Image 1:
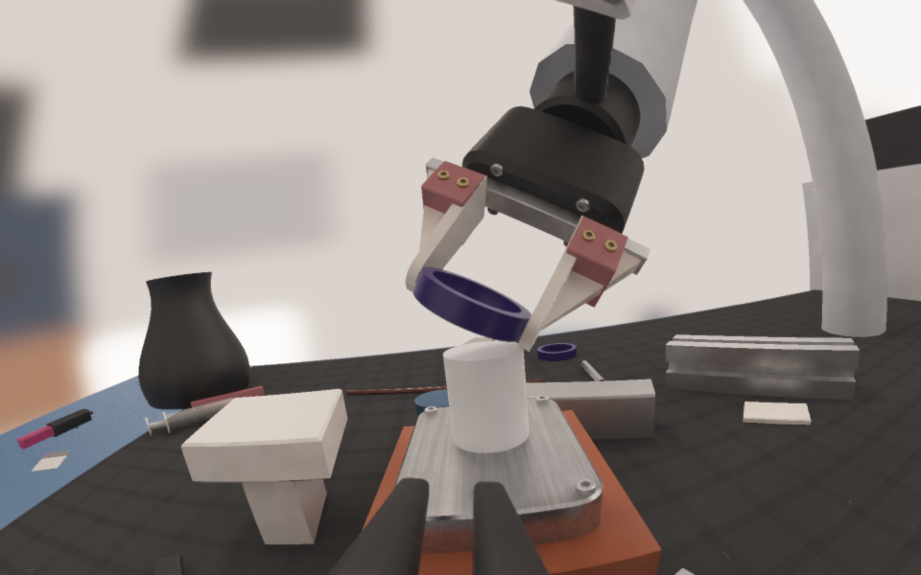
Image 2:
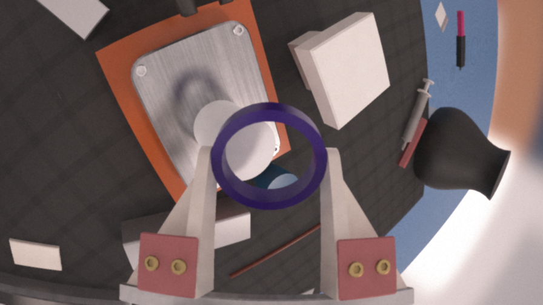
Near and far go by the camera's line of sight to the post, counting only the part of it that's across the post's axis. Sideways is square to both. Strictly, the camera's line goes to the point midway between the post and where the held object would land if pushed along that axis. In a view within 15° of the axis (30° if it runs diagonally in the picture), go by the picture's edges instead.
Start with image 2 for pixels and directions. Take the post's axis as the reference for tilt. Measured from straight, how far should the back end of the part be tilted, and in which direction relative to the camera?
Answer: 19°, away from the camera

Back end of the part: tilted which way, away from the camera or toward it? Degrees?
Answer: Toward the camera, 19°

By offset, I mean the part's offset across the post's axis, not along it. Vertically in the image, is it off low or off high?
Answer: High

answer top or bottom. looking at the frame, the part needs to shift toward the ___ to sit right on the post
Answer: bottom

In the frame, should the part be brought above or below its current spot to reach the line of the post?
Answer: Below

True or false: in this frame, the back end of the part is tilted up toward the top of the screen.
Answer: False

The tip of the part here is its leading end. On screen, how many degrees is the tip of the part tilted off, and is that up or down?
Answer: 23°, up

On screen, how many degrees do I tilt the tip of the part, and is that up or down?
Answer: 23°, down
